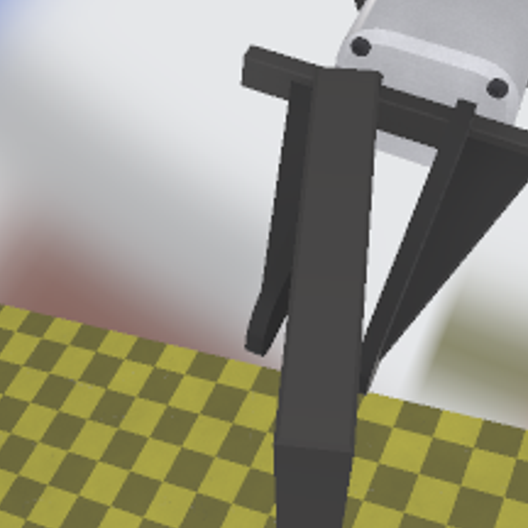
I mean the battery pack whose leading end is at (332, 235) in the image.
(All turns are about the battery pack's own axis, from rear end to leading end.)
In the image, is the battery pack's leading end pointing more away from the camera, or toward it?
Toward
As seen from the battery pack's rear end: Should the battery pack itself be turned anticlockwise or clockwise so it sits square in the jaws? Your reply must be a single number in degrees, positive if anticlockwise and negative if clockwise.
15
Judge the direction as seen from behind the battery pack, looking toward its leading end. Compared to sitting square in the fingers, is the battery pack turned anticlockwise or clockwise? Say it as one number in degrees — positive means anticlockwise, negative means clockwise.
-15
